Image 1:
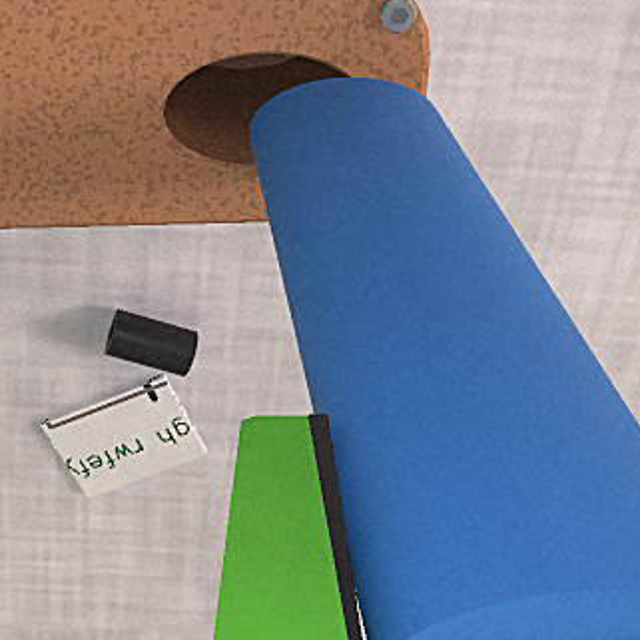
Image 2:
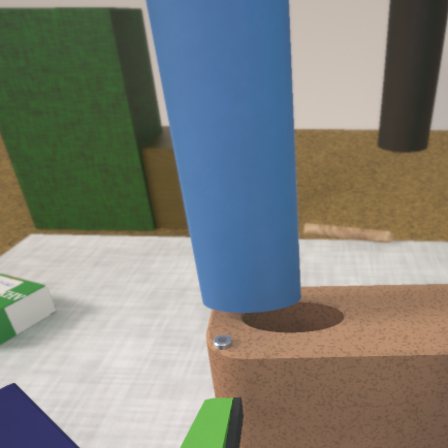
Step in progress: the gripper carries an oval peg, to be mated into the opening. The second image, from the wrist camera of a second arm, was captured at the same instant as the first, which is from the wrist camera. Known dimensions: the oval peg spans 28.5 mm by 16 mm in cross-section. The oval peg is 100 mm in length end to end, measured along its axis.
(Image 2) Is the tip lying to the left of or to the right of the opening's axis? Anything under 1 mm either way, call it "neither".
Left

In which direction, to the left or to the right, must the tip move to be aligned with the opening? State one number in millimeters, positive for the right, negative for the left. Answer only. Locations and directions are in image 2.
12
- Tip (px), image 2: [251, 298]
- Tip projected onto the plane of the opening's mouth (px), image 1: [340, 118]
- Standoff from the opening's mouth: 5 mm

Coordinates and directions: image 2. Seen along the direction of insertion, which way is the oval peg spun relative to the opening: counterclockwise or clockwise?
It's spun clockwise.

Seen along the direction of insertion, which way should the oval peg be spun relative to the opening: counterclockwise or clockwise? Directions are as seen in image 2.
It should be spun counterclockwise.
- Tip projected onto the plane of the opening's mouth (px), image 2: [253, 313]
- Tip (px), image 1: [345, 130]
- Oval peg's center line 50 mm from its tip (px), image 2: [228, 96]

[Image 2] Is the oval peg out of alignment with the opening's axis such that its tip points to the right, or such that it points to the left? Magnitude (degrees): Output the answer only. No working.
Right, 2.1°

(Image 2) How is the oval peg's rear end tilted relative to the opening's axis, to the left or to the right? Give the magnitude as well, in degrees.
Left, 2.1°

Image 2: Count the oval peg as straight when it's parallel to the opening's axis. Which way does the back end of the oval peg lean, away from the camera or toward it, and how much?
Away from the camera, 1.7 degrees.

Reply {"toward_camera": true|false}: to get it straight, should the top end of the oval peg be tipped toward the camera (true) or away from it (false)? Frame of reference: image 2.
{"toward_camera": true}
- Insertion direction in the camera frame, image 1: [0.00, -0.52, 0.85]
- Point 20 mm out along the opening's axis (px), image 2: [292, 250]

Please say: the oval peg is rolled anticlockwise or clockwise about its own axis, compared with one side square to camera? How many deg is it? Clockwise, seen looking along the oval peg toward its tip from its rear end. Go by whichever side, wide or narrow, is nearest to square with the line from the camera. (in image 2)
Clockwise, 7.6°
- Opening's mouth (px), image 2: [293, 315]
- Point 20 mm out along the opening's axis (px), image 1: [272, 162]

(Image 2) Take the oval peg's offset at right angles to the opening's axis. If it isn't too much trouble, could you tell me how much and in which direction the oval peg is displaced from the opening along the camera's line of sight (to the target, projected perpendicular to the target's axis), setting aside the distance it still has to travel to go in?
2 mm away from the camera

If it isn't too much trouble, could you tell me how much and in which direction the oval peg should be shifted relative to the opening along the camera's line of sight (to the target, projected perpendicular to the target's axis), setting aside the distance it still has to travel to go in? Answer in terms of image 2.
2 mm toward the camera
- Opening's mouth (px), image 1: [262, 111]

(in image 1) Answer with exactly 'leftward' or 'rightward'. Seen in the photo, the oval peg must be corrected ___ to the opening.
leftward
